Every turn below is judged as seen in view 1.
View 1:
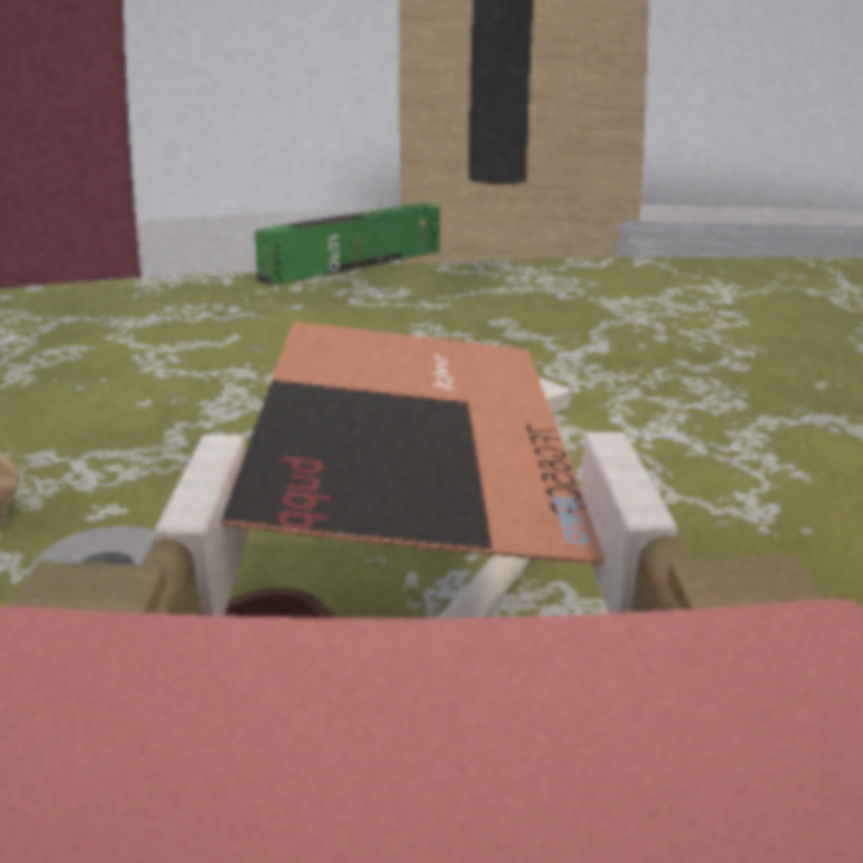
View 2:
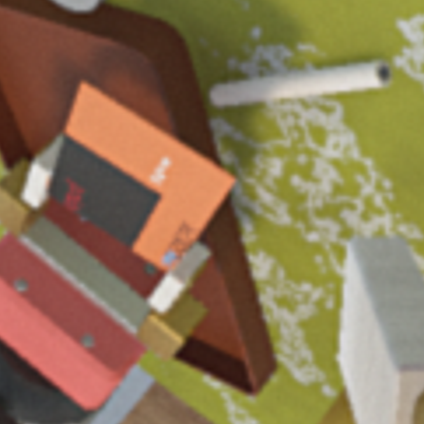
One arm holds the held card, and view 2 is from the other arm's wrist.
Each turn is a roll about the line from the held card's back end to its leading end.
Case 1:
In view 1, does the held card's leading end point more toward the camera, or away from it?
Away
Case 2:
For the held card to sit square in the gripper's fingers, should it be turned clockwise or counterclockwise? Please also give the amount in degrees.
Counterclockwise, 7 deg
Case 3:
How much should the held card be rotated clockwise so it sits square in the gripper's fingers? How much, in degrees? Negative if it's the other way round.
-7
